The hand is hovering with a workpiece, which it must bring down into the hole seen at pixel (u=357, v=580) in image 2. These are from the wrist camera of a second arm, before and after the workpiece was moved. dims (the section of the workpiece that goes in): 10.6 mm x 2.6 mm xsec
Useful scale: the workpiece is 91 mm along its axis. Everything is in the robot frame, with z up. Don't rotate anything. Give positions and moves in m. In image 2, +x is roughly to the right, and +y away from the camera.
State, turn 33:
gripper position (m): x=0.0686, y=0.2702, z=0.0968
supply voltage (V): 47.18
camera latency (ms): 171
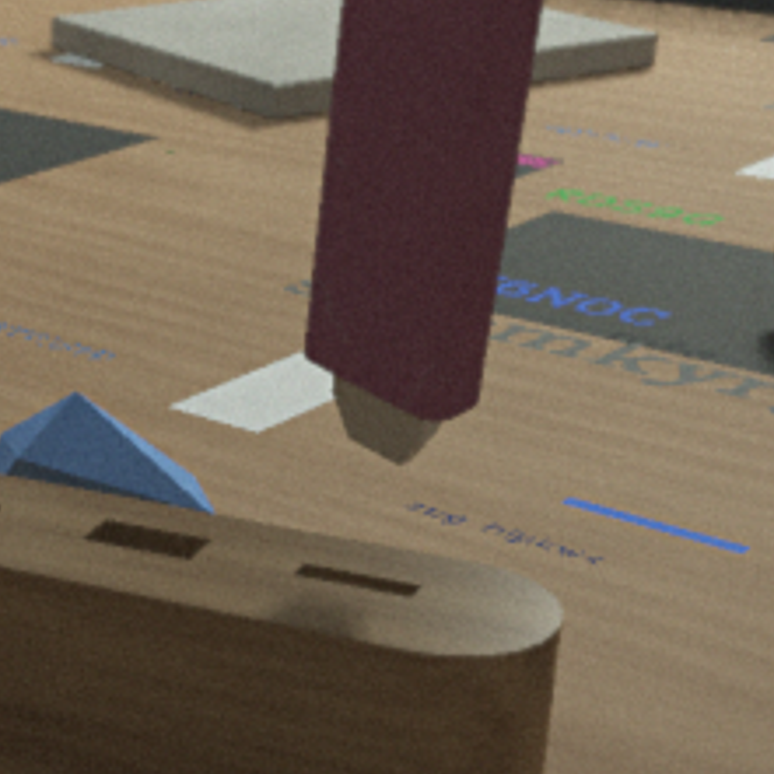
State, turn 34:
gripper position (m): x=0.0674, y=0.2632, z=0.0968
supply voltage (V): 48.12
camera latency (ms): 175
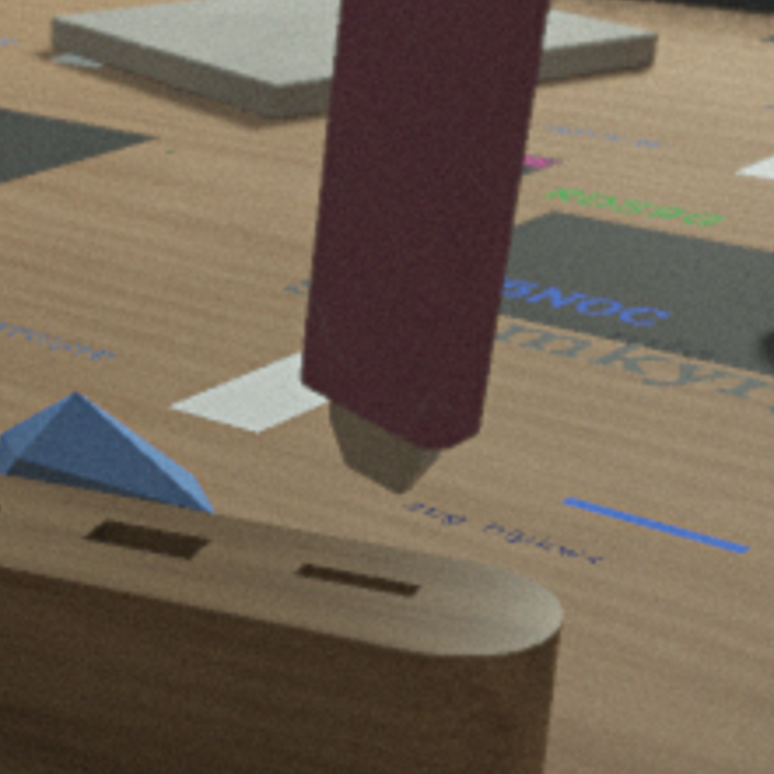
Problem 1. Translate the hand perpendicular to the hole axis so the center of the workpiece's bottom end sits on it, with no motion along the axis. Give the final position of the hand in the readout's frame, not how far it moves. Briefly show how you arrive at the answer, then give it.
Now at x=0.0674, y=0.2632, z=0.0968
Move by x=-0.0018, y=-0.0036, z=0.0000
x: 0.0674 - 0.0018 = 0.0656
y: 0.2632 - 0.0036 = 0.2596
z: 0.0968 + 0.0000 = 0.0968
Answer: x=0.0656, y=0.2596, z=0.0968
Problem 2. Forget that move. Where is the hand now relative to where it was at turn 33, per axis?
x=-0.0012, y=-0.0070, z=0.0000
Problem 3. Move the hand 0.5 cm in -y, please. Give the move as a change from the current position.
x=0.0000, y=-0.0050, z=0.0000
